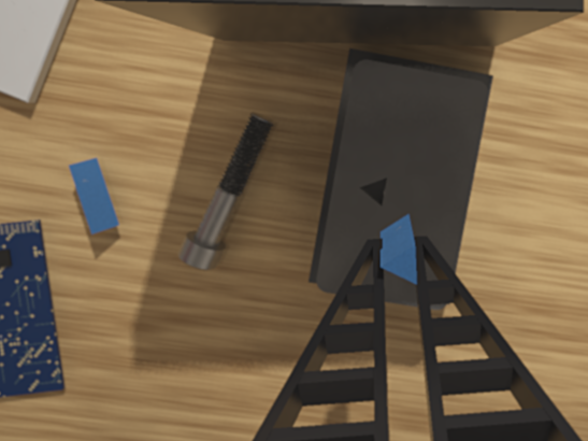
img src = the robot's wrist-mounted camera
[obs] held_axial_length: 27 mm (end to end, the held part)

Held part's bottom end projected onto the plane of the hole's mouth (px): (396, 201)
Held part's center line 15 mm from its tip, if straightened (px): (401, 246)
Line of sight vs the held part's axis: 17°
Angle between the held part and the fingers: 24°

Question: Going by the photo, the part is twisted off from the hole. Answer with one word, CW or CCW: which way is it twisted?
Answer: CCW

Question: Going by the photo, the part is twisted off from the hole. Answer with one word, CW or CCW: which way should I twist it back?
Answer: CW

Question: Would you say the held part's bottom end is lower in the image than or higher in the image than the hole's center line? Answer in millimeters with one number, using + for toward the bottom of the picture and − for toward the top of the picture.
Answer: 3.9

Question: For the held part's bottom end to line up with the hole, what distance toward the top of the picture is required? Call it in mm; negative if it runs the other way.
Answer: 3.9
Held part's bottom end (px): (399, 230)

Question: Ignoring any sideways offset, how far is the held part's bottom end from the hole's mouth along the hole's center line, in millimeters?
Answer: Unclear from nearly end-on: about 25 to 45 mm. A side view would settle it.
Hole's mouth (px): (376, 190)
